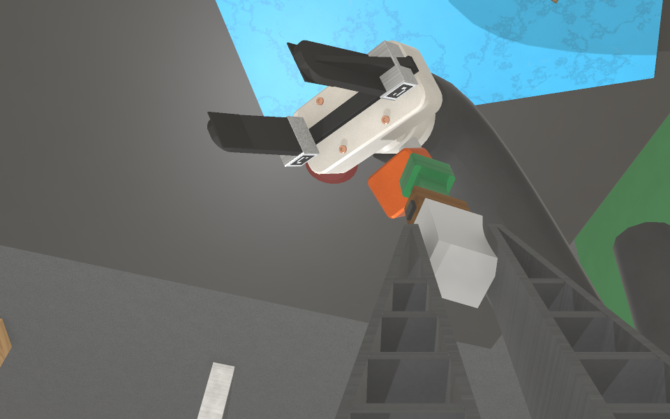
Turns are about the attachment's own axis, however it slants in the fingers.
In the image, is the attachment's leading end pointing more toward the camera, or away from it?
Away
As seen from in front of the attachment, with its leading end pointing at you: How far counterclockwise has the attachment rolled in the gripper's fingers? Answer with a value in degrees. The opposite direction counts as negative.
19
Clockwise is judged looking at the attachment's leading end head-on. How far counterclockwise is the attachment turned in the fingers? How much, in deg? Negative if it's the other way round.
19
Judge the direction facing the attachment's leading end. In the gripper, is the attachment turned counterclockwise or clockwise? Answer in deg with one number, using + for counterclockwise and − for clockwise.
19
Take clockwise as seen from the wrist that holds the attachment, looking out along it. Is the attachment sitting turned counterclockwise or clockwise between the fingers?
Clockwise
